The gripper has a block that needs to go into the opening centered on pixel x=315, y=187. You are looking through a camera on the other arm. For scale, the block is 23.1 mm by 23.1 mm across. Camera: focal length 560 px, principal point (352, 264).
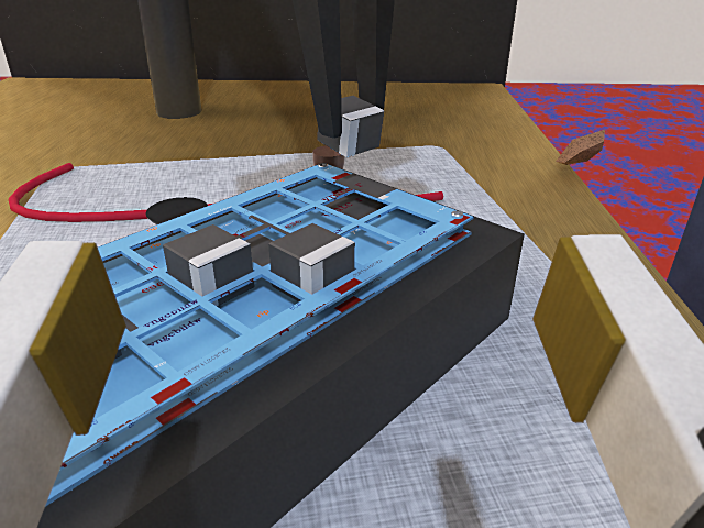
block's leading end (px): (348, 144)
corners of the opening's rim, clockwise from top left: (281, 187), (316, 174), (349, 187), (315, 201)
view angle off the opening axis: 66 deg
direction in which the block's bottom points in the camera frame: [-0.10, 0.79, 0.60]
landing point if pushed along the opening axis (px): (348, 174)

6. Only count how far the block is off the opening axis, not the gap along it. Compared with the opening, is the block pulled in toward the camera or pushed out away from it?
Pushed out

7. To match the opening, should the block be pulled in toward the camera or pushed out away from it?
Pulled in

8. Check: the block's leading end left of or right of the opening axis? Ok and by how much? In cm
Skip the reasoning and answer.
right, 1.7 cm

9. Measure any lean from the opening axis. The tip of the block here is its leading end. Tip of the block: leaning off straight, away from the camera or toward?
Away

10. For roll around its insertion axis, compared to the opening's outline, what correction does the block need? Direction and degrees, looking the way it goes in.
Counterclockwise 5°

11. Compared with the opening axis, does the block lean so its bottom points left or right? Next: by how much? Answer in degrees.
left, 5 deg

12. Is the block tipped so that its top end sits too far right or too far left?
right
